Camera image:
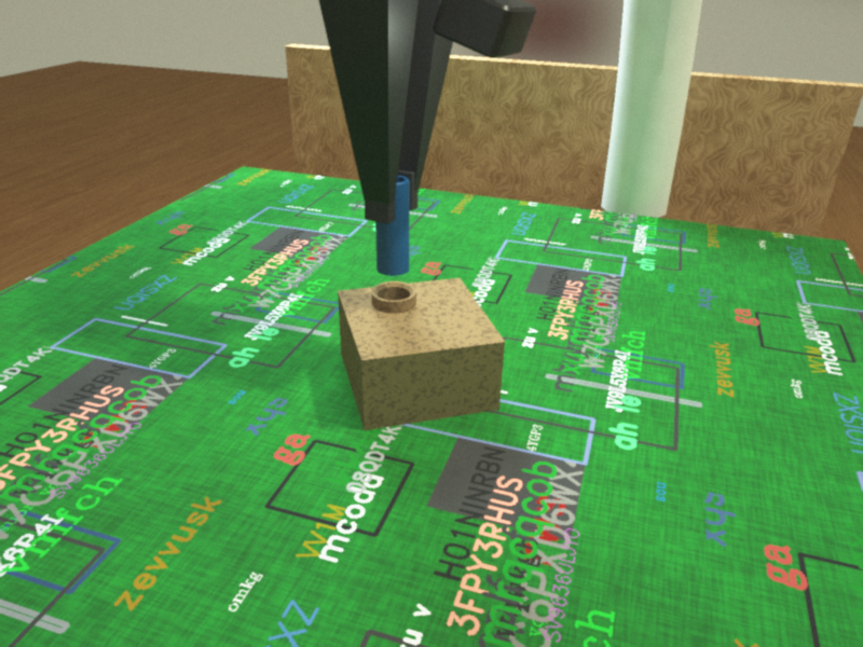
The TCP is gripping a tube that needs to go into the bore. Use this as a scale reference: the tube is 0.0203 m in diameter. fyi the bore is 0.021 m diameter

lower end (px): (393, 269)
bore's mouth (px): (393, 291)
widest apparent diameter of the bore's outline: 33 px
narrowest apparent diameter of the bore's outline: 15 px
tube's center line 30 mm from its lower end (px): (392, 223)
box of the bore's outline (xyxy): [377, 284, 410, 298]
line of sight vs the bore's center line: 63°
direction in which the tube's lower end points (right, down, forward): [-0.01, 0.90, 0.45]
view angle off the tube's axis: 68°
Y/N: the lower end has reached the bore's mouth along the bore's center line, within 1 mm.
no
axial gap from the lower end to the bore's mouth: 16.0 mm
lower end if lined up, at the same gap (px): (393, 268)
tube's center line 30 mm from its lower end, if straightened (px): (392, 224)
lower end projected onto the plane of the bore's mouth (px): (393, 292)
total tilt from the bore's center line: 3°
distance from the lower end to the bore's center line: 1.7 mm
